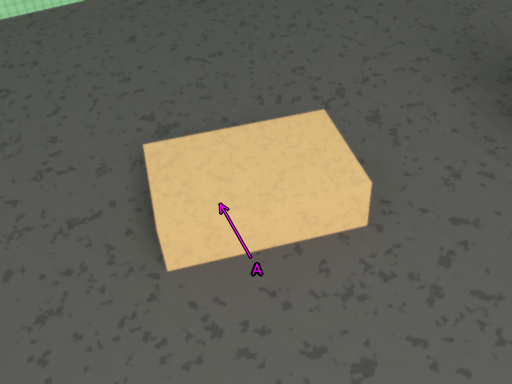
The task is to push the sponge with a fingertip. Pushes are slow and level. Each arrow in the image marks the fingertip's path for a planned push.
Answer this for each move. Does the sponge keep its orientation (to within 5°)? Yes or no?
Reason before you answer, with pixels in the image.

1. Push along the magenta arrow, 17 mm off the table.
Center of mass: [252, 183]
Path: [250, 257] to [220, 204]
Looking along the push, its line passes 21 mm left of the center of mass.
Pushing on the left turns it clockwise.
Answer: No
